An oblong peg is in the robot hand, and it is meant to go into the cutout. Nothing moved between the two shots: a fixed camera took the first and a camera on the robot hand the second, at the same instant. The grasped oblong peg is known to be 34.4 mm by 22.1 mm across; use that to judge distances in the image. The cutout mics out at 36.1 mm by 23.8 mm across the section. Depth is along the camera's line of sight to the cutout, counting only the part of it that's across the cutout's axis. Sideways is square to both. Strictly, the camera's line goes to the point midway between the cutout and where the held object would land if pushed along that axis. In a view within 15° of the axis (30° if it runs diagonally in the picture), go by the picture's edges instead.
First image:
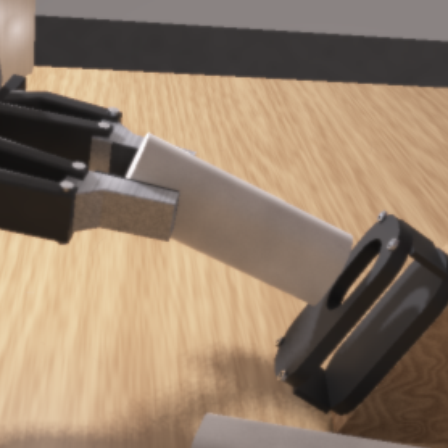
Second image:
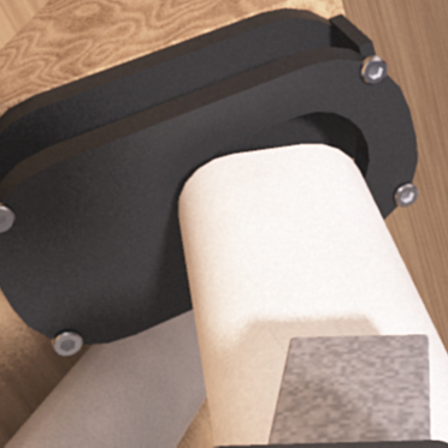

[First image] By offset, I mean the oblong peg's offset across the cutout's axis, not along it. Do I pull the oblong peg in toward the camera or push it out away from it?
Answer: Pull it in toward the camera, 3 mm.
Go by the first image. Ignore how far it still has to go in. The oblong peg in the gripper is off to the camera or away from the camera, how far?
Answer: Away from the camera, 3 mm.
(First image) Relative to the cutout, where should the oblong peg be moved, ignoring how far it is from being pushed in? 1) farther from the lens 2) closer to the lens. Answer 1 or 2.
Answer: 2
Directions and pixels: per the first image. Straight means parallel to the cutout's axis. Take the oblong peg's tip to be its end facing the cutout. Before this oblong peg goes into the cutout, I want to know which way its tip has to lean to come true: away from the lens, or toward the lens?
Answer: Away from the lens
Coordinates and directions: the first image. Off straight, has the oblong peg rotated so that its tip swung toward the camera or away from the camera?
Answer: Toward the camera
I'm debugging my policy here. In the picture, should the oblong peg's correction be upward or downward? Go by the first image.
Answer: Upward
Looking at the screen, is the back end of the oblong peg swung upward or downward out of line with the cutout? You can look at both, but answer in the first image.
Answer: downward
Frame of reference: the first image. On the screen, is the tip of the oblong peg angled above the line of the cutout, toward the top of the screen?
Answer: Yes
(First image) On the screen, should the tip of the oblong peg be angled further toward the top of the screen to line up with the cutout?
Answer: No
